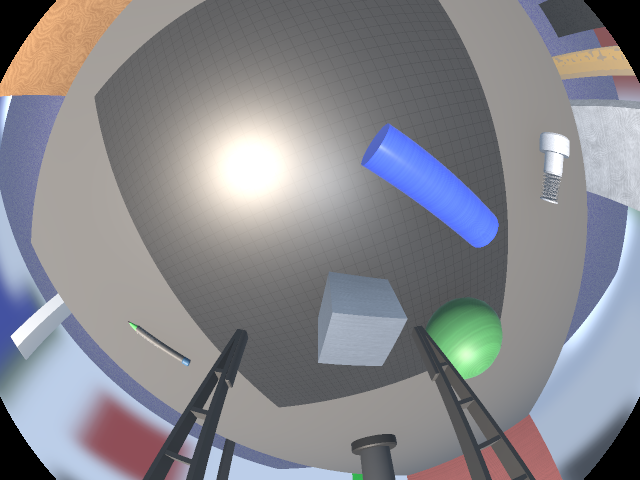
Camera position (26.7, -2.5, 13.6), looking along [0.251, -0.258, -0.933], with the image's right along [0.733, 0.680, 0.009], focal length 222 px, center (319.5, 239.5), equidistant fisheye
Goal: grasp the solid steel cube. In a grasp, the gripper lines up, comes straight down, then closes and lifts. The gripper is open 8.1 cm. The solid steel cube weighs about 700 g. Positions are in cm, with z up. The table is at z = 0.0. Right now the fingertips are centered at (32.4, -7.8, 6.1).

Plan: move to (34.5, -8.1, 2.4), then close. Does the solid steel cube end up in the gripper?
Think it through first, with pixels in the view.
Open fingertips: (285, 311) and (405, 307)
Their height above the table: 2.4 cm
Way in: clear.
The fingers overlap it by 2.1 cm from their tips.
Width at the pads: 4.5 cm
Once gripped, the pads press on it about 5° from head-on.
Weight: about 700 g
Center of mass: (355, 319), 0.9 cm horizontally from the middle of where it's gripped
The pads can hold that.
Answer: Yes.

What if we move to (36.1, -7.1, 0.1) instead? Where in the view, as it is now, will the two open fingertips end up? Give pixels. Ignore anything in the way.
(314, 297) and (416, 292)

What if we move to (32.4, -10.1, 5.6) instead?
(229, 345) and (375, 348)
